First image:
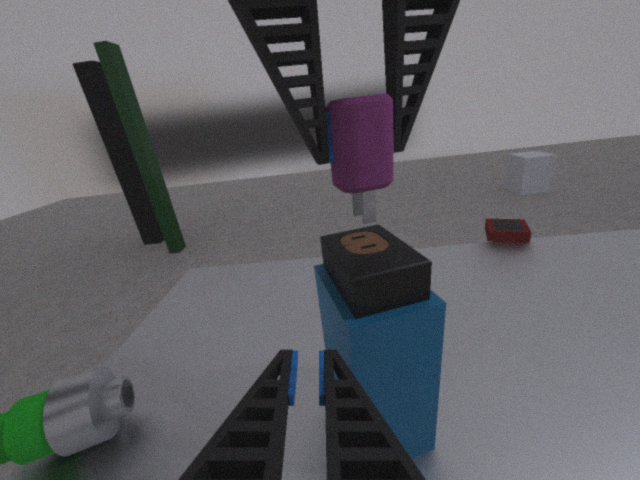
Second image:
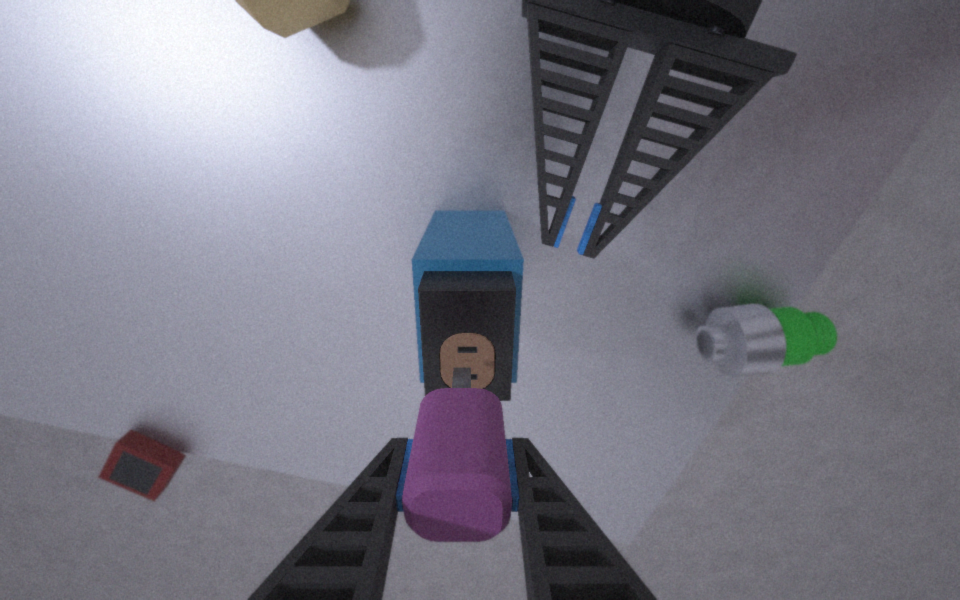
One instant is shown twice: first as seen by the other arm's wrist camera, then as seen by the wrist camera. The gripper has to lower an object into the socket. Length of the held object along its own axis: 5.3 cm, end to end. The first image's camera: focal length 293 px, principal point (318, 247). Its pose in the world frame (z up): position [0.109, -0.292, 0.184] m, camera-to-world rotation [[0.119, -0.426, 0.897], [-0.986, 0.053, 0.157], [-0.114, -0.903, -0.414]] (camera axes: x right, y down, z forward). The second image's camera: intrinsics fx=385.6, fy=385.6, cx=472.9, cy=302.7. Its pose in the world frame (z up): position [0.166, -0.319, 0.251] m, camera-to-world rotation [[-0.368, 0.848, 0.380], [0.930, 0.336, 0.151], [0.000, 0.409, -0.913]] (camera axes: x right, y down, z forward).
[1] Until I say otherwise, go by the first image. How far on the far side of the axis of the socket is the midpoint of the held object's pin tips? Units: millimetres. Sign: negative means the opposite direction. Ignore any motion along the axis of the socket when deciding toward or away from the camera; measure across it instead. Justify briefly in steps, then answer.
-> The first image: tip at (364, 218), socket at (363, 241)
The second image: tip at (462, 383), socket at (467, 363)
Let g be the gap along the axis, d the offset away from the first image's camera, and s the offset to the right in the first image
s ≈ 1.2 mm
In the first image it looks 11.2 mm out along the axis: 0.91 g + 0.41 d = 11.2
In the second image it looks 7.2 mm out along the axis: 0.55 g + 0.79 d - 0.29 s = 7.2
Solving: g = 11.7 mm, d = 1.4 mm
Answer: 1.4
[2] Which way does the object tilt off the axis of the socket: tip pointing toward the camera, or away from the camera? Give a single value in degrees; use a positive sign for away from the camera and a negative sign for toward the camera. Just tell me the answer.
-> 0
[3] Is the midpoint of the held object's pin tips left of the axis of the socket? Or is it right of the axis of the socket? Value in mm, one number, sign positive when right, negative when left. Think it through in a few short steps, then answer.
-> Tip at (364, 218), socket at (363, 241)
Gap along the axis ≈ 11.6 mm
Pushed straight in, it lands at (365, 240)
Its miss has a component of 2.3 px right
Scale that way ≈ 2.01 px/mm
Offset = 2.3 / 2.01 = 1.1 mm
Answer: 1.1
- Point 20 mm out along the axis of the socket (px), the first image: (361, 203)
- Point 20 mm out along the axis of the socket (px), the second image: (466, 395)
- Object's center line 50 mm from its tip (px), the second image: (457, 504)
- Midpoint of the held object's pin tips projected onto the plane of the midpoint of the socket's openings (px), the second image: (463, 365)
